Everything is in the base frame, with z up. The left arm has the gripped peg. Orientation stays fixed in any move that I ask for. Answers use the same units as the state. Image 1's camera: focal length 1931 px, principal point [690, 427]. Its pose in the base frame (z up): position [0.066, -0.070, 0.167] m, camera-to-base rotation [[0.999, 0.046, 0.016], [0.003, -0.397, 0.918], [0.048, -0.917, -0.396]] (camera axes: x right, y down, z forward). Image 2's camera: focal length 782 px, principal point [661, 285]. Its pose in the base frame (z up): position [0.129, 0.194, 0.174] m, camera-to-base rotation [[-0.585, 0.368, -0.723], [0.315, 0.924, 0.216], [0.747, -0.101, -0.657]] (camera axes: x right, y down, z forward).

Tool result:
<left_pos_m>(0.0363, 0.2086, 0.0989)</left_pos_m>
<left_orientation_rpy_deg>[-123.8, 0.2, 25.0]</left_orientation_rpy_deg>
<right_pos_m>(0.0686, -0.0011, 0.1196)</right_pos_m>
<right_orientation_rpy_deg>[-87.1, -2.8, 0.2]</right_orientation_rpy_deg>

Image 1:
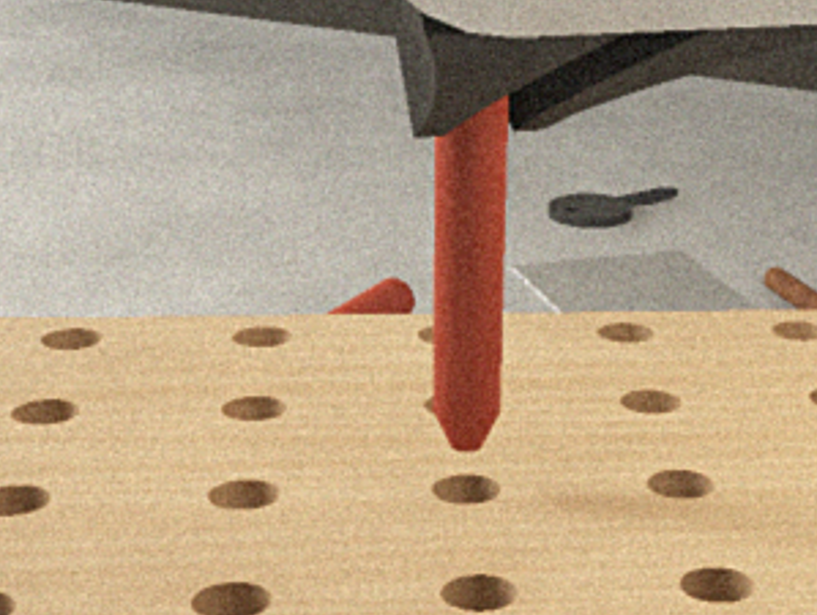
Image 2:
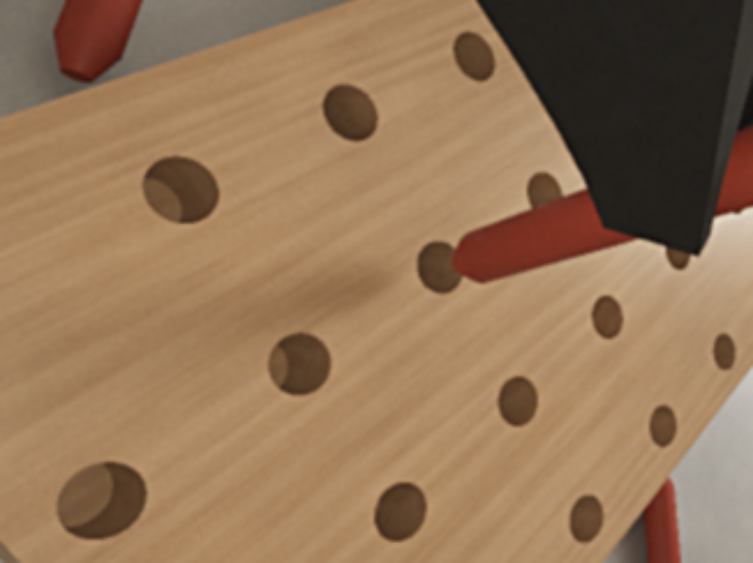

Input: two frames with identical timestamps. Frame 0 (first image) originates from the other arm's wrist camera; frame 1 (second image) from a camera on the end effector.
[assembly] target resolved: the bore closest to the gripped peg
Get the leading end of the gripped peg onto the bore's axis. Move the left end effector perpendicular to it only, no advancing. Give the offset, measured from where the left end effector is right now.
(0.0000, 0.0000, 0.0000)
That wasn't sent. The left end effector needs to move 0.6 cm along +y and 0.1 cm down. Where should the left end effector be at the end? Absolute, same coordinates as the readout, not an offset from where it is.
(0.0363, 0.2146, 0.0979)
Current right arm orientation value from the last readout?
[-87.1, -2.8, 0.2]
